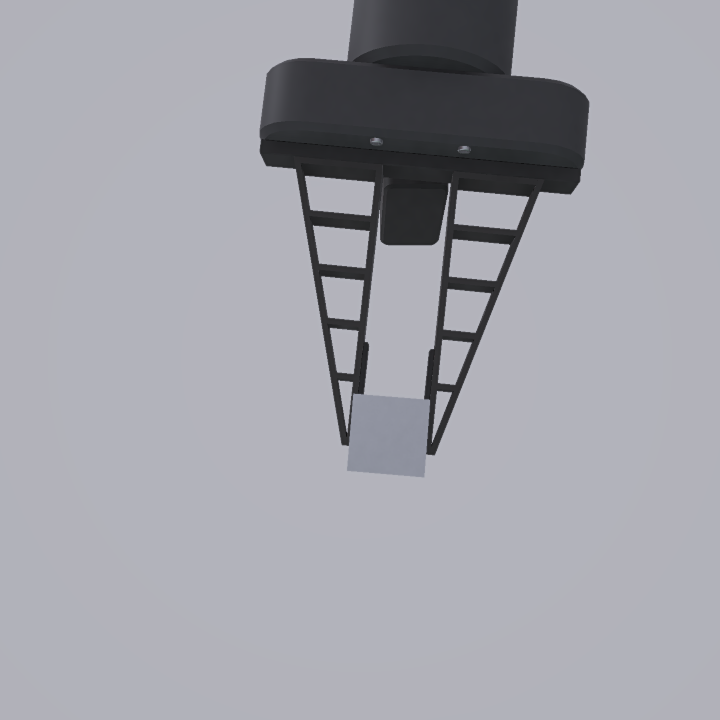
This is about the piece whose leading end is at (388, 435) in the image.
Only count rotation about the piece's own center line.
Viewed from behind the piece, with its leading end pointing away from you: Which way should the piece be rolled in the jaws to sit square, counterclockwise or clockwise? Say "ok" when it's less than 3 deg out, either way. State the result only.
ok

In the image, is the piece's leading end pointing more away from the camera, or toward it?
Toward

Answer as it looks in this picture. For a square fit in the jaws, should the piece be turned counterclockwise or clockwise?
Clockwise

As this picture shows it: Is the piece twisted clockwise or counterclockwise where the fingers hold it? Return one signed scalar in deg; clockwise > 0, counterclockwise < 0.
-2
